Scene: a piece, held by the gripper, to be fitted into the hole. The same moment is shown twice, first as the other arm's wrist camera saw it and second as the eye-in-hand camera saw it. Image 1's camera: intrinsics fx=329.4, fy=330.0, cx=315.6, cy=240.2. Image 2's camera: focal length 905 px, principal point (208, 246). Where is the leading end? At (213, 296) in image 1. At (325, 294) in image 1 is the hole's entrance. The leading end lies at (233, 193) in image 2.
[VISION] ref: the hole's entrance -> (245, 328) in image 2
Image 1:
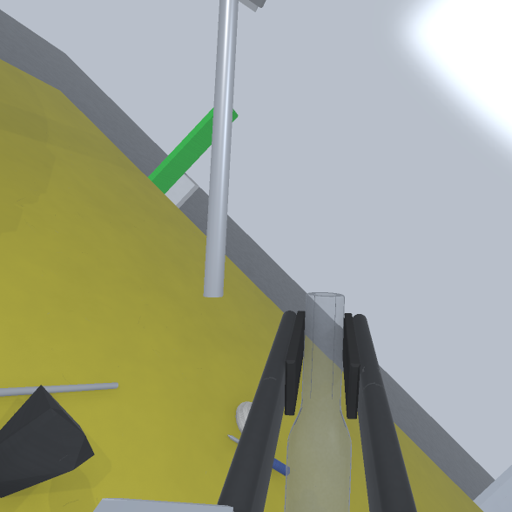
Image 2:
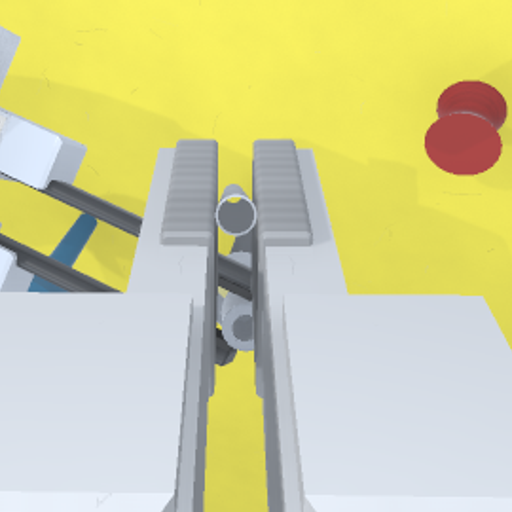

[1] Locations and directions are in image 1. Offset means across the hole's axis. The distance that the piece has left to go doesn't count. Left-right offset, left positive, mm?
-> 30.1 mm
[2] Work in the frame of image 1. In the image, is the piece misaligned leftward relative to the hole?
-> Yes
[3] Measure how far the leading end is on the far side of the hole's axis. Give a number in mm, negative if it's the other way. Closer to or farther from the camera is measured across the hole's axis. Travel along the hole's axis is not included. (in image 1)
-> -11.1
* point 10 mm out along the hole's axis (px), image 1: (326, 260)
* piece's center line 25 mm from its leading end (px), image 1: (218, 197)
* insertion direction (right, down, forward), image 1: [-0.04, 1.00, -0.04]
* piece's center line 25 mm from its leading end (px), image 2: (233, 196)
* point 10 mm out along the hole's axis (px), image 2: (246, 335)
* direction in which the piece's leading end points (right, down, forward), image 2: [0.02, -0.08, 1.00]
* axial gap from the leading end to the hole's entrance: 0.2 mm
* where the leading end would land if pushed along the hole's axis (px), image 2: (233, 193)
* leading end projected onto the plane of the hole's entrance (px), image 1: (213, 296)
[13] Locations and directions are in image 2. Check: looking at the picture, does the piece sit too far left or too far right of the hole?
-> Too far left
